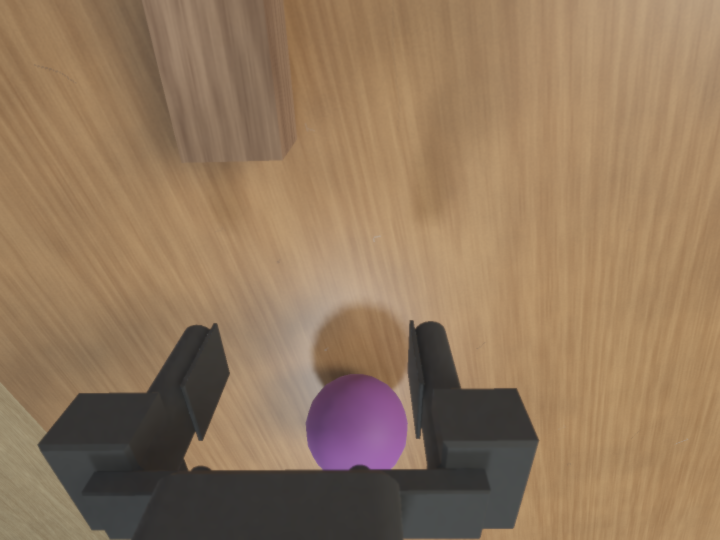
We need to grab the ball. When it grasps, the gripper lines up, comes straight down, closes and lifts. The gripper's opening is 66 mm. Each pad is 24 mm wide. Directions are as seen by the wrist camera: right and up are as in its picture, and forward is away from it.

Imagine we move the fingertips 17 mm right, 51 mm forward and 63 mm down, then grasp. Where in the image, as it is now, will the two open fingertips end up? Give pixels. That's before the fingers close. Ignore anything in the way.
[294, 457] and [430, 456]

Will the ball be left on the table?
No.
